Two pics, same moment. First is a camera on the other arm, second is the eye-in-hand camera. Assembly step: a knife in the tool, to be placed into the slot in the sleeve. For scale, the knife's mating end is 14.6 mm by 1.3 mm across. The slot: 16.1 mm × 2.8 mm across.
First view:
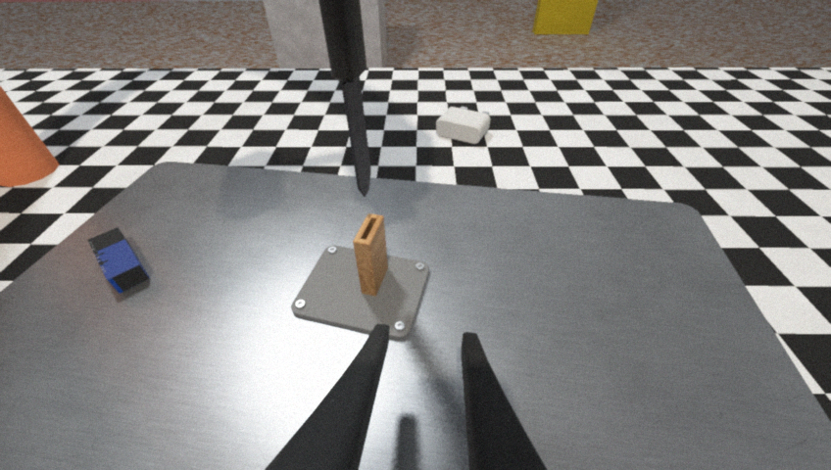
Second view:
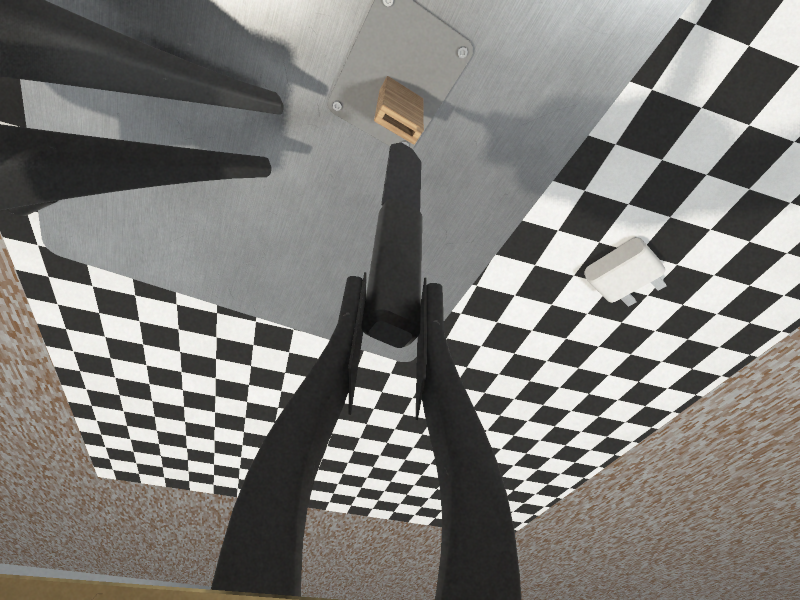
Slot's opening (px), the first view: (368, 227)
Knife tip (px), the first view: (366, 193)
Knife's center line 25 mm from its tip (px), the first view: (360, 146)
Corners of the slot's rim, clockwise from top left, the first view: (371, 217), (376, 218), (365, 239), (360, 238)
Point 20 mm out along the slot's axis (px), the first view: (364, 195)
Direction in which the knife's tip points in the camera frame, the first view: [0.02, 0.72, 0.70]
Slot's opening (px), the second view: (399, 125)
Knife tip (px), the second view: (406, 146)
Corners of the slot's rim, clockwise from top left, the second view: (385, 113), (415, 131), (412, 136), (382, 119)
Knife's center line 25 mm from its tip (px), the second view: (404, 173)
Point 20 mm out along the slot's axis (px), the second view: (397, 144)
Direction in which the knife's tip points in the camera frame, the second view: [0.05, -0.68, 0.73]
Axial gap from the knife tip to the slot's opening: 18.4 mm
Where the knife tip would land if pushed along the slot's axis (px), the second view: (407, 128)
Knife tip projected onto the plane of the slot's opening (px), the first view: (370, 222)

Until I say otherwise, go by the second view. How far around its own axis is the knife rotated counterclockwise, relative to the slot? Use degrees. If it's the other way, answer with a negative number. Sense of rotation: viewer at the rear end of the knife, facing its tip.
0

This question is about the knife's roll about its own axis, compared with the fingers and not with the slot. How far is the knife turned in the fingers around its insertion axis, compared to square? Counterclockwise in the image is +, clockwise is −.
-26°

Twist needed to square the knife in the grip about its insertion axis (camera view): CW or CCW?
CCW

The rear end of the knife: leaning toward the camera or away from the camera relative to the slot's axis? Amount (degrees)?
1° toward

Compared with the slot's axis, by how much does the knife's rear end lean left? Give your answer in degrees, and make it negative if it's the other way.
1

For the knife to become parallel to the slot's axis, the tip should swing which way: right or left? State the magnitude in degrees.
1° left

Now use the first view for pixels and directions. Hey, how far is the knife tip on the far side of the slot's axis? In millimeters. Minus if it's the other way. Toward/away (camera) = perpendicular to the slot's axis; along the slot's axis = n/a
4.0

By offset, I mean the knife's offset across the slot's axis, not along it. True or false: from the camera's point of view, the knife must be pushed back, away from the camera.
False
